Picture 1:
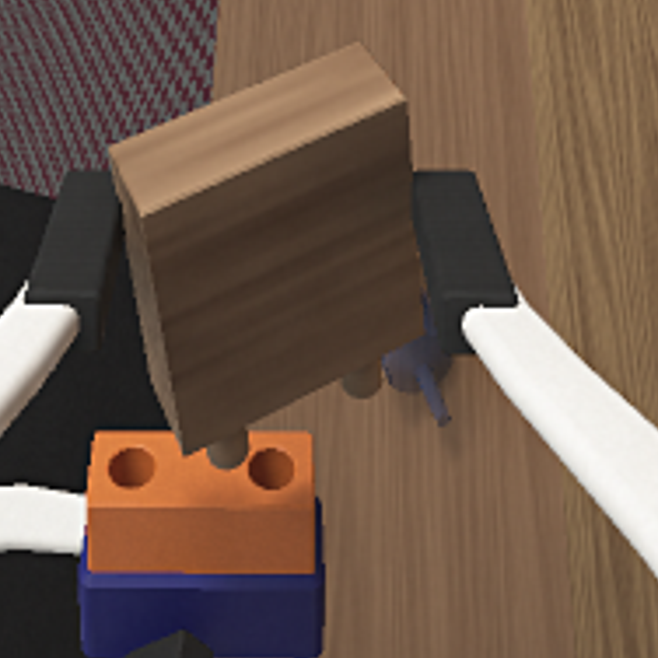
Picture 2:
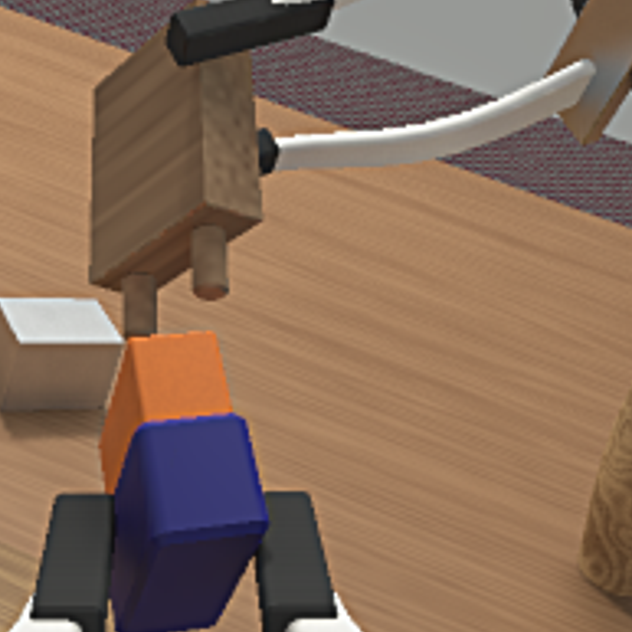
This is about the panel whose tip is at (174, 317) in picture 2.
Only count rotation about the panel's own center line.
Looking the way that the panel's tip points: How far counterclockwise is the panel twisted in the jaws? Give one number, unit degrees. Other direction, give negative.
+25

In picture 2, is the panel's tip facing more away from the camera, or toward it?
toward
